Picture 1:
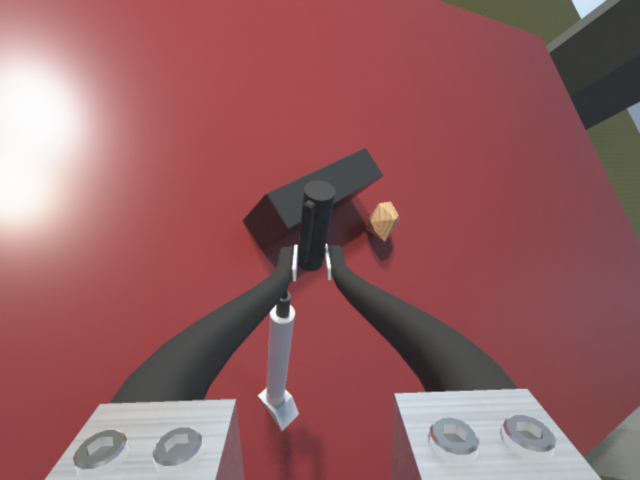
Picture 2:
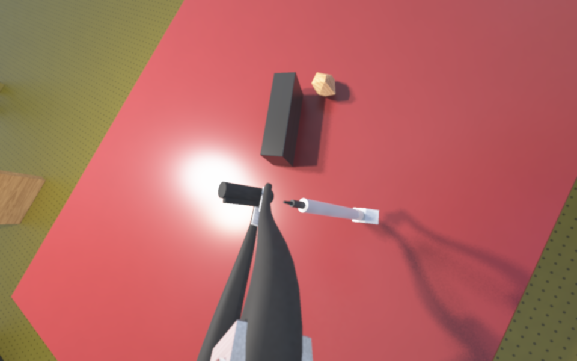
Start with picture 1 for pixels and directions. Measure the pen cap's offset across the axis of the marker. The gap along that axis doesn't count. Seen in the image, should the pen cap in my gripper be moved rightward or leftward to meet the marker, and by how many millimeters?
Leftward, 8 mm

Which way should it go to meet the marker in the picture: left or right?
Left

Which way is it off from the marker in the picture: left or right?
Right

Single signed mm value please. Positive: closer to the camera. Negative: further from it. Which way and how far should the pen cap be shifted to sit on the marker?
-6

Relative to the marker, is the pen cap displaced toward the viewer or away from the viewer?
Toward the viewer

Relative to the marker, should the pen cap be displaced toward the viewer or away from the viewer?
Away from the viewer
